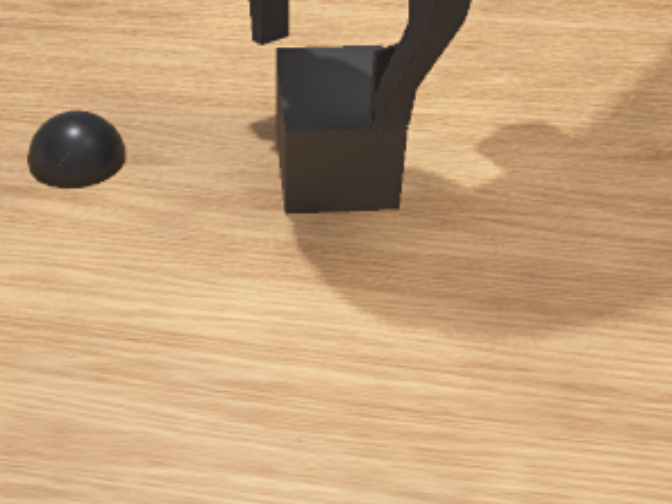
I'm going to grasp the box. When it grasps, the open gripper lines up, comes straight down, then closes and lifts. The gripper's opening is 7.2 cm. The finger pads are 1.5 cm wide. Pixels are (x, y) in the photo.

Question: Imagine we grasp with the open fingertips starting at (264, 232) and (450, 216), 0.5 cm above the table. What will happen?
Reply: The fingers miss it, and close on air.
